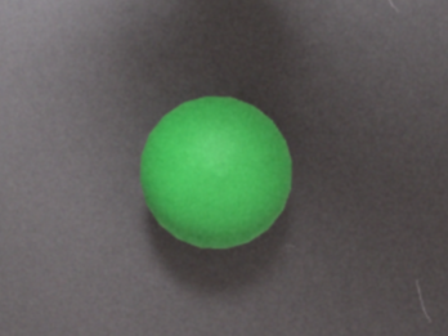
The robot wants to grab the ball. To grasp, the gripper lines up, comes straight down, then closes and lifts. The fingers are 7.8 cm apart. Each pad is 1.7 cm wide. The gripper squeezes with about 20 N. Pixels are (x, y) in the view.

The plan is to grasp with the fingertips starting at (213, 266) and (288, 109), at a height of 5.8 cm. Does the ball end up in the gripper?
No
